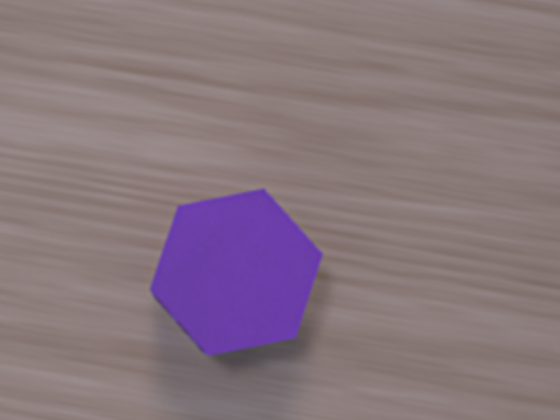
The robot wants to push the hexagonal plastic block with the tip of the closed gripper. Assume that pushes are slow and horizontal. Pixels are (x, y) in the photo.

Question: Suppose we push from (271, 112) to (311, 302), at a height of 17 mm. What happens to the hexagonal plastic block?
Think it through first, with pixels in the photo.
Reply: In the photo, it goes mostly down.
The center of mass is at (231, 276).
The push's line passes right of the center of mass.
Pushing down, right of the center of mass, turns it clockwise.
Answer: It slides, and turns clockwise by about 65° (seen from above).
